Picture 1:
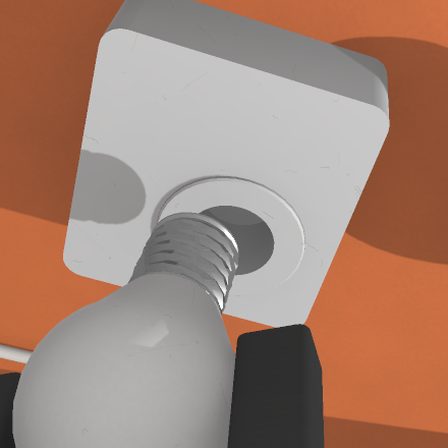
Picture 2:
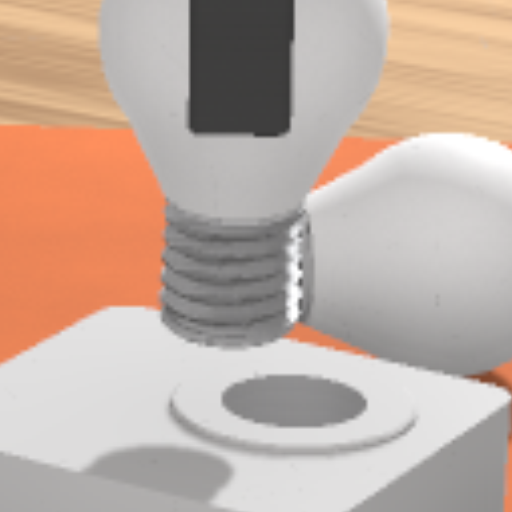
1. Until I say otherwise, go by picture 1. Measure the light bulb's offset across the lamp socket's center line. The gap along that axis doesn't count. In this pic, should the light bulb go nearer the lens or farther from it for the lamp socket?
Farther
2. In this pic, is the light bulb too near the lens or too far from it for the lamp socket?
Too near
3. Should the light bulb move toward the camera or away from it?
away
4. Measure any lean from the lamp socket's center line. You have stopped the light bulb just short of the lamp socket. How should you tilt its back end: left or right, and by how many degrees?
Right, 4°
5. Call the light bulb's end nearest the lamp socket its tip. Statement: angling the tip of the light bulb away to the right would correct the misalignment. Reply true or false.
false
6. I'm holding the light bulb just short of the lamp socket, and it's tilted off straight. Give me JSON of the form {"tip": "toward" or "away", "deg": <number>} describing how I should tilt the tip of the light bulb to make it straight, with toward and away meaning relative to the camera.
{"tip": "away", "deg": 3}
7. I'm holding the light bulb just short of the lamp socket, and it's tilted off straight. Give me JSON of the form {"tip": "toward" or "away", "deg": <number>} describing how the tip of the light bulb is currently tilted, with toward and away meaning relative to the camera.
{"tip": "toward", "deg": 3}
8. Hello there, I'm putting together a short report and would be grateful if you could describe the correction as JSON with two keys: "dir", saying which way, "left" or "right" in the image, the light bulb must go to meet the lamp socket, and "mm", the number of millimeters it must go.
{"dir": "right", "mm": 6.1}
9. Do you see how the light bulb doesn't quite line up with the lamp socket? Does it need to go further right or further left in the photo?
It needs to go further right.
